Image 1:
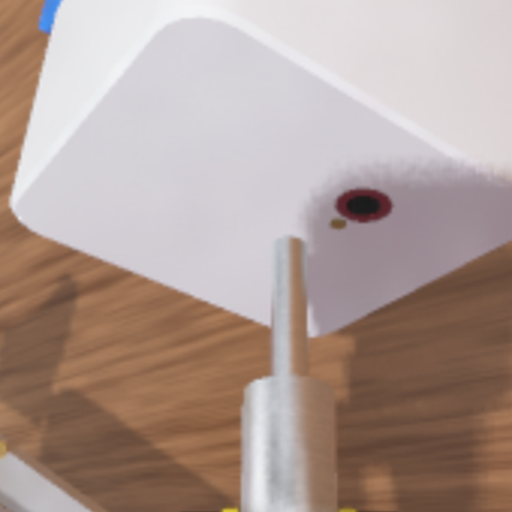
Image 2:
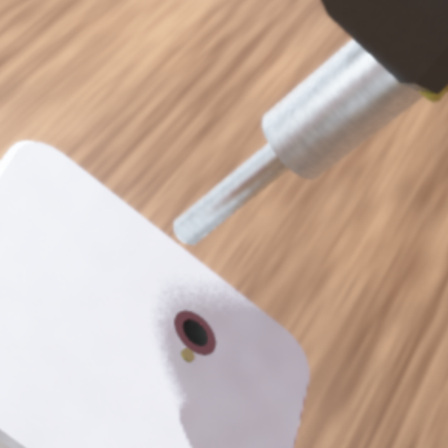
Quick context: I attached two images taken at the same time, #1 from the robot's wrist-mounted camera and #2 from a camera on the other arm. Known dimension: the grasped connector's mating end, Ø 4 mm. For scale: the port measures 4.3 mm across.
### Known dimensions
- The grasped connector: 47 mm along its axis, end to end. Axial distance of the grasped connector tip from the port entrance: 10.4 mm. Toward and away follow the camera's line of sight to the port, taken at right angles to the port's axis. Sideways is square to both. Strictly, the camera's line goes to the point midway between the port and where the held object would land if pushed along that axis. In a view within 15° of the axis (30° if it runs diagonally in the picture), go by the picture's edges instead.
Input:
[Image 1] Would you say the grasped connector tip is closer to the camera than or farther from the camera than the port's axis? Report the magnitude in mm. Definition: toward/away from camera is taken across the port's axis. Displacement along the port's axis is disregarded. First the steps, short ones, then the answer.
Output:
Image 1: tip at [289, 241], port at [363, 205]
Image 2: tip at [182, 234], port at [195, 332]
Let g be the gap along the axis, d the offset away from image 1's camera, and s the offset to the right in image 1
s ≈ -8.4 mm
In image 1 it looks 4.2 mm out along the axis: 0.82 g + 0.58 d + 0.03 s = 4.2
In image 2 it looks 6.6 mm out along the axis: 0.81 g - 0.32 d + 0.49 s = 6.6
Solving: g = 10.4 mm, d = -7.1 mm
Answer: 7.1 mm closer

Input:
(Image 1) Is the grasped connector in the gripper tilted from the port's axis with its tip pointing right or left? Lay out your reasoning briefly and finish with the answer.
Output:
Tip at [289, 241]
20 mm back along its center line: [289, 410]
If it were straight, that would be at [275, 408]
The difference has a component of 14.0 px right
At about 9.81 px/mm, that's 14.0 / 9.81 = 1.4 mm
Its back end leans asin(1.4 / 20) = 4° that way, so its tip points left
Answer: Left

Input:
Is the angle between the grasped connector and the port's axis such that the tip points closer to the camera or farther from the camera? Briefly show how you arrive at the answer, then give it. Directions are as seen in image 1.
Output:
If it were straight, the grasped connector would be seen about 57° from end-on
It's seen about 59° from end-on
Its back end leans 59 - 57 = 2° farther from the camera, so its tip points closer to the camera
Answer: Closer
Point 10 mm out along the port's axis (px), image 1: [360, 275]
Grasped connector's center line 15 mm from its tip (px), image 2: [272, 161]
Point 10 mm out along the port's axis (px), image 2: [245, 291]
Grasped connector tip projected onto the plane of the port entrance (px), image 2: [132, 280]
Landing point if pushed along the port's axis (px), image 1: [295, 165]

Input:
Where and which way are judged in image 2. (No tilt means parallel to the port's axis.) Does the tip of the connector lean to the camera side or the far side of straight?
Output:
It leans to the camera side, by 2°.

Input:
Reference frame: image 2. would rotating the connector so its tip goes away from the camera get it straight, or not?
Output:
yes
